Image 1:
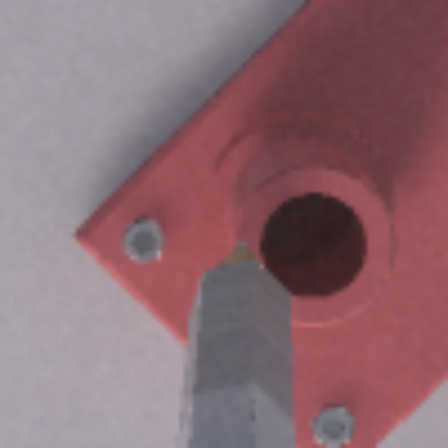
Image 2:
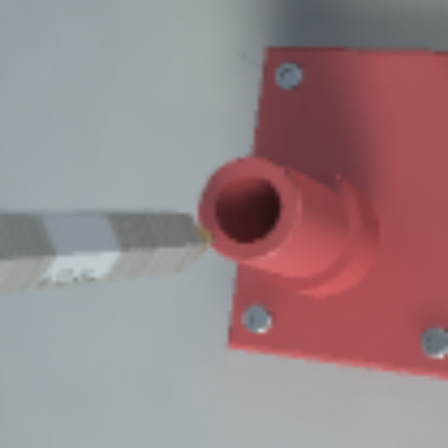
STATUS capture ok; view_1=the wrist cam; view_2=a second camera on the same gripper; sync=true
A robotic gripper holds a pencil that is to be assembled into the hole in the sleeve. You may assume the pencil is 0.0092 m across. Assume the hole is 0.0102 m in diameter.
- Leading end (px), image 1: (242, 247)
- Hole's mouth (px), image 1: (313, 246)
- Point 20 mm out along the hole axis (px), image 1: (326, 281)
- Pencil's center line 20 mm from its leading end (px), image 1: (239, 318)
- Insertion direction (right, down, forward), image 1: [-0.06, -0.18, 0.98]
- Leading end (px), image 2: (212, 238)
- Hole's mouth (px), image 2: (247, 208)
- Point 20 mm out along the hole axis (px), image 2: (192, 187)
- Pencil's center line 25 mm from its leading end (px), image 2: (151, 242)
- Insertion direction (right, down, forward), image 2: [0.49, 0.16, 0.85]
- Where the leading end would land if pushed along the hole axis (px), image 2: (213, 238)
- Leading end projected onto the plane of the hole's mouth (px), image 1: (242, 247)
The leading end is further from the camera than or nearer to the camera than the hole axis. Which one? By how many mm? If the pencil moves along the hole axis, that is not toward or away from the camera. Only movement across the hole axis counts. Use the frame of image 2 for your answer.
Further, 4 mm
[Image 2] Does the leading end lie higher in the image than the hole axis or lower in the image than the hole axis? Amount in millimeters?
Lower, 6 mm
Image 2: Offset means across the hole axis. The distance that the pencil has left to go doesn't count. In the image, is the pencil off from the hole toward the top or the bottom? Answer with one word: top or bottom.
bottom
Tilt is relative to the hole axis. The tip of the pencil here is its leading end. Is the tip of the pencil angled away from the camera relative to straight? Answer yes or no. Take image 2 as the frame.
yes
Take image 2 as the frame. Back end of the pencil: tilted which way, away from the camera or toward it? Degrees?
Toward the camera, 6.6°
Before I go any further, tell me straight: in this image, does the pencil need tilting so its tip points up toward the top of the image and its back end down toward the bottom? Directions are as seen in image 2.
No
